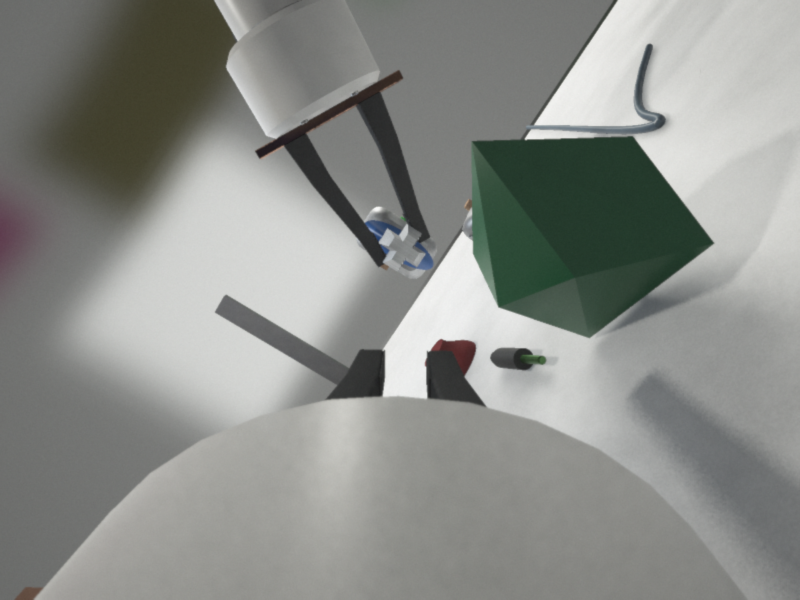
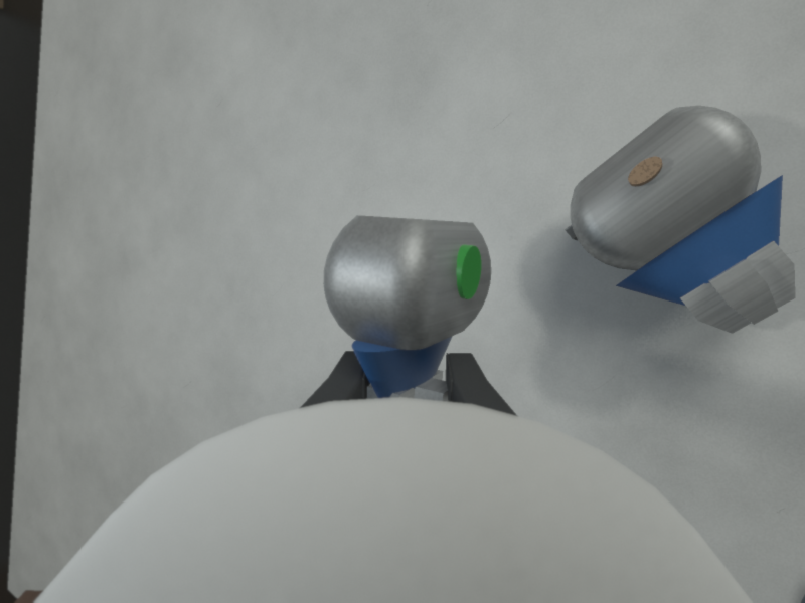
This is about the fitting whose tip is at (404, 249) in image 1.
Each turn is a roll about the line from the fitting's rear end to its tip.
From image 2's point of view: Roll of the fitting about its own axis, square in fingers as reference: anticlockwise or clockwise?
Clockwise
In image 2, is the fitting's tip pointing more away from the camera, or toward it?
Away
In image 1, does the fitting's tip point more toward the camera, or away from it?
Toward
